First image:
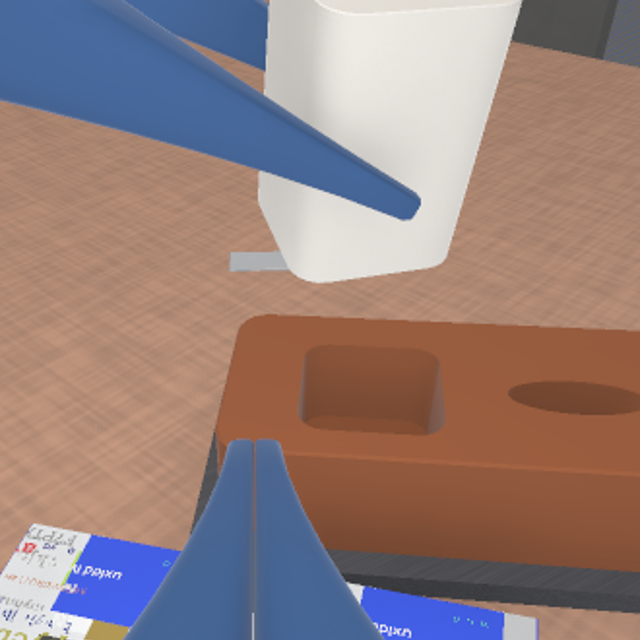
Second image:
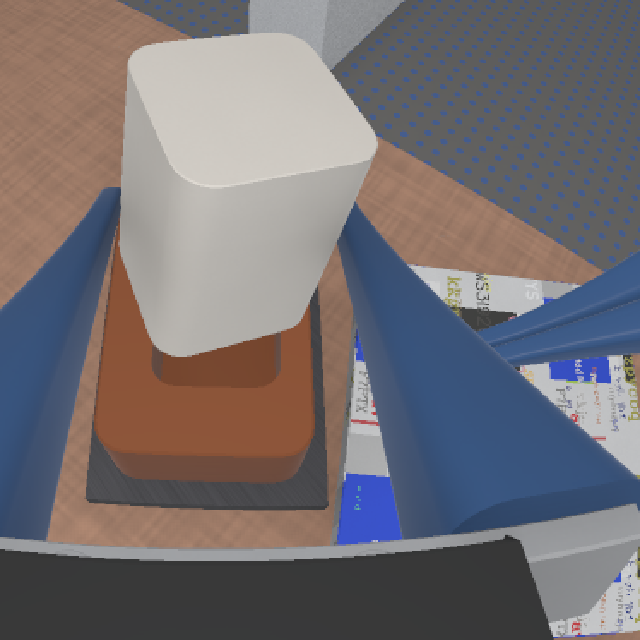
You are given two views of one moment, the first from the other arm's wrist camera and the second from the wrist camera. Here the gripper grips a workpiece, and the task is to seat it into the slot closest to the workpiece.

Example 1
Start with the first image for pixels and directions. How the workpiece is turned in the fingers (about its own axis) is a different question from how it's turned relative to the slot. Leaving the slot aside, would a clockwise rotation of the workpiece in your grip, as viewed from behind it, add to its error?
No
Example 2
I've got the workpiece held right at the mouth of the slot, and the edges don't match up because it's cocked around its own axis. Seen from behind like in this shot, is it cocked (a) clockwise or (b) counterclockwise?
b
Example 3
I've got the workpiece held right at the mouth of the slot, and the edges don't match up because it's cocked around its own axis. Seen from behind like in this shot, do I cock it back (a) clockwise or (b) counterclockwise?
a
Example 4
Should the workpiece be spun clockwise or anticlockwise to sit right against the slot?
clockwise
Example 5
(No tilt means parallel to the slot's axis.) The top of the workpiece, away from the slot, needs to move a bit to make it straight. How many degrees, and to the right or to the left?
5° to the left
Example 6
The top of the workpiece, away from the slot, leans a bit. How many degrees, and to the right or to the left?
5° to the right
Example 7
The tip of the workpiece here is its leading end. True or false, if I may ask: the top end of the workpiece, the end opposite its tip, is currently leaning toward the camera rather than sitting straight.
True
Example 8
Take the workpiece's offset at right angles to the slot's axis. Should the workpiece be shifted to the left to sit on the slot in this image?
No
